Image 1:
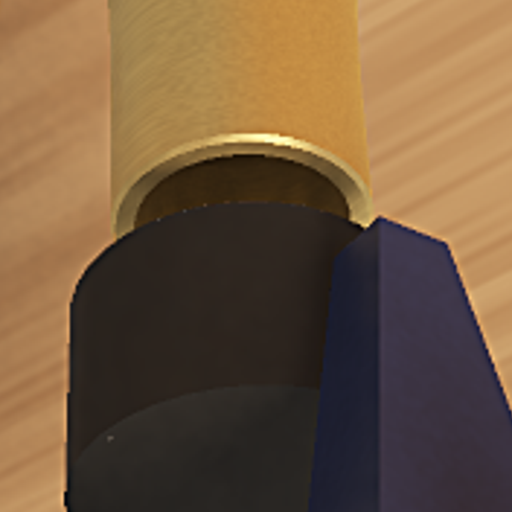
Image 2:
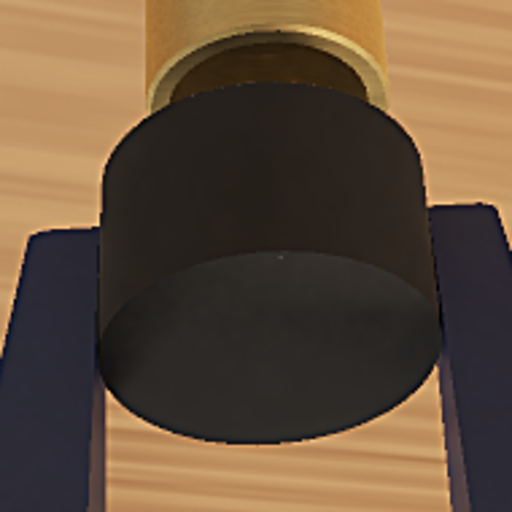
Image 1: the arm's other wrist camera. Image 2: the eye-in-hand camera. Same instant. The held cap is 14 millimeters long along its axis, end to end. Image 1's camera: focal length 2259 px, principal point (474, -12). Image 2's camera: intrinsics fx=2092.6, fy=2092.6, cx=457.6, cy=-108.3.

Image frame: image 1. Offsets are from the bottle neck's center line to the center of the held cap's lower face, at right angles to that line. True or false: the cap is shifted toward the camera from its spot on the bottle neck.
False
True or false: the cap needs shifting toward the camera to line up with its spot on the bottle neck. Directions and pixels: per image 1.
True
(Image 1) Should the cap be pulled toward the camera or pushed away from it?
pulled
